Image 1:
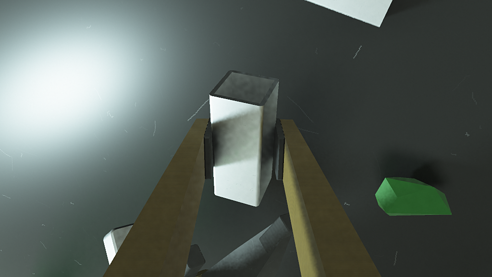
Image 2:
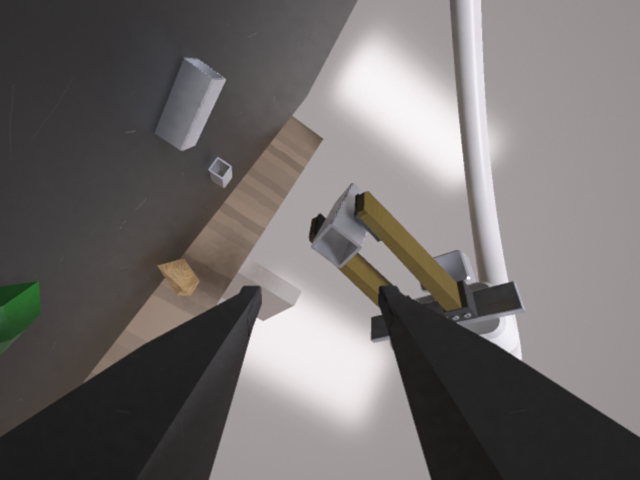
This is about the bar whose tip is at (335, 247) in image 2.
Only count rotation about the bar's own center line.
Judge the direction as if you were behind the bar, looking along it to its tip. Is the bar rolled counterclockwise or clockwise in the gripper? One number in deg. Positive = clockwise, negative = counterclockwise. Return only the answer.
20
